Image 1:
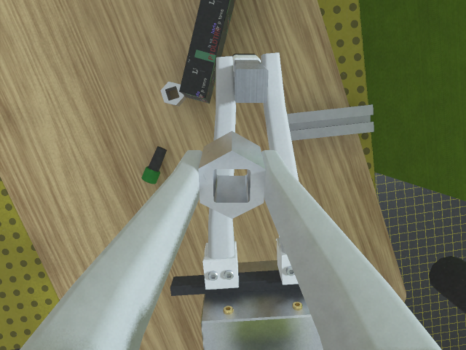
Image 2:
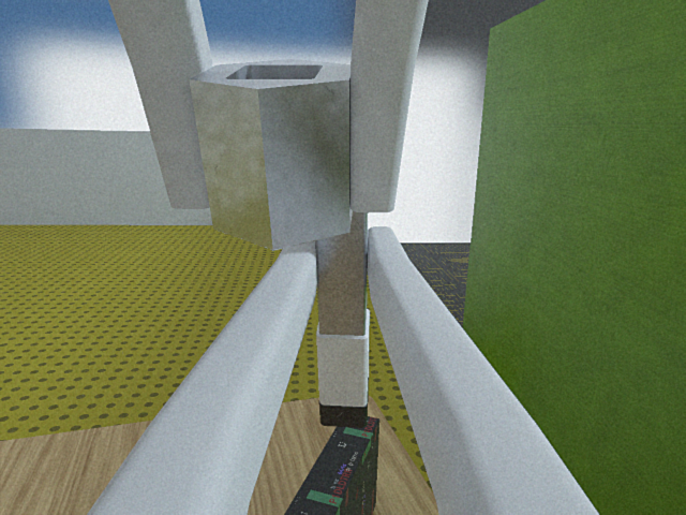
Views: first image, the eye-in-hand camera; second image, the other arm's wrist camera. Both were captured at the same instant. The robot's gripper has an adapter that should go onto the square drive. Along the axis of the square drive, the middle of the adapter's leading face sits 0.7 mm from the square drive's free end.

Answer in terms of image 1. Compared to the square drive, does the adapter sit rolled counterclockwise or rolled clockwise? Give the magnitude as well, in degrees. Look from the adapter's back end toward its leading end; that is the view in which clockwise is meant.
0°
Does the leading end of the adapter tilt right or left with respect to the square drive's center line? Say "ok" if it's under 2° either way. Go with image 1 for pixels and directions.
ok
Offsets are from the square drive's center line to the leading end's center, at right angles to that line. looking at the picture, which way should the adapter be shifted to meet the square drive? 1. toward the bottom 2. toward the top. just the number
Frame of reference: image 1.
2
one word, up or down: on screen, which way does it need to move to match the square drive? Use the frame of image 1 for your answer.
up
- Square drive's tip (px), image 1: [251, 86]
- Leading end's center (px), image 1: [231, 161]
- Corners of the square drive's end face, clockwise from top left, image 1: [235, 69], [268, 69], [267, 102], [234, 102]
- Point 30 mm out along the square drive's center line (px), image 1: [256, 101]
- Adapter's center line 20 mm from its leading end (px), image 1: [231, 181]
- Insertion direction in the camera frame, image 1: [0.00, -0.40, 0.92]
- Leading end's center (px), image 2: [287, 215]
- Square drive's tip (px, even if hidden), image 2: [341, 163]
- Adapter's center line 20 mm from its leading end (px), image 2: [279, 100]
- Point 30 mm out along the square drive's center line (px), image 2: [340, 20]
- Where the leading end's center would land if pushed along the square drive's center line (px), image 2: [288, 218]
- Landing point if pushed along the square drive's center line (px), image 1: [231, 160]
